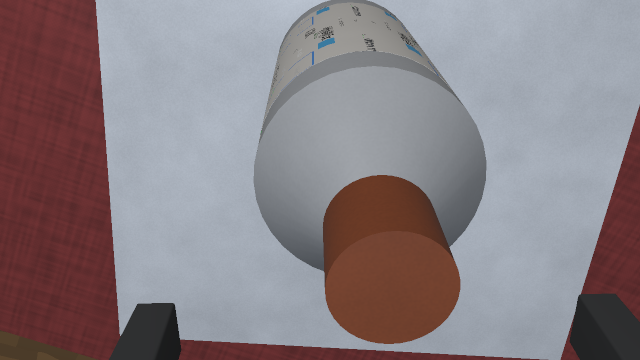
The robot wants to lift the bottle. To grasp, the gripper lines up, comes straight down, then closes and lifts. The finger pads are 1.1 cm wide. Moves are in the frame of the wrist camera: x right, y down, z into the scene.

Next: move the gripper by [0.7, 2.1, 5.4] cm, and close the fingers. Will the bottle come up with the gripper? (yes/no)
no
